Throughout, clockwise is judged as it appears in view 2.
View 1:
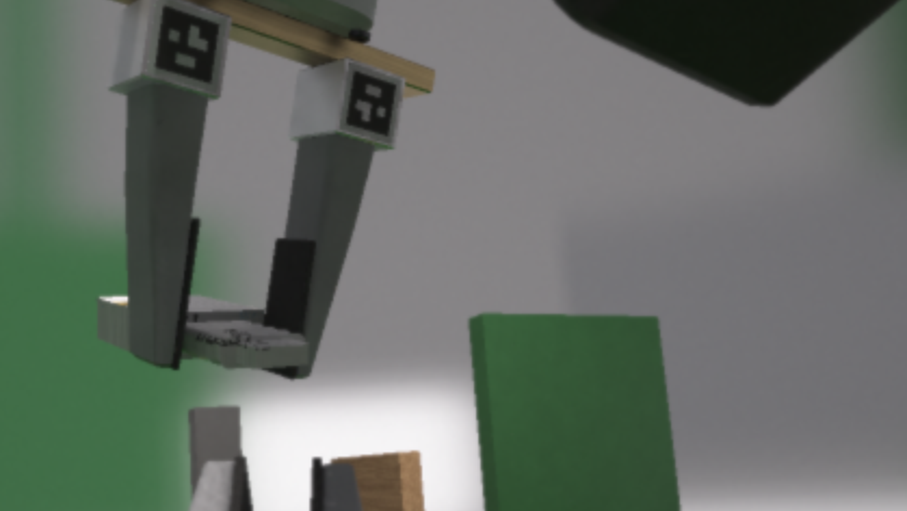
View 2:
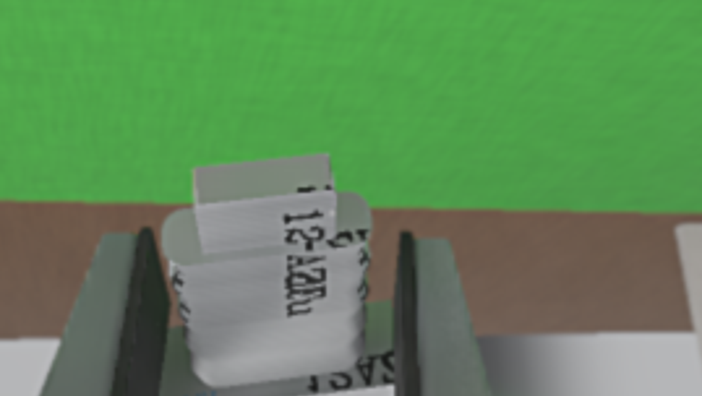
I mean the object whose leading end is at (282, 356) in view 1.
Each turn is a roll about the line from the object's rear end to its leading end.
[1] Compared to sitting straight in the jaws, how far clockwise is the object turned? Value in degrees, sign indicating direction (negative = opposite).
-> -9
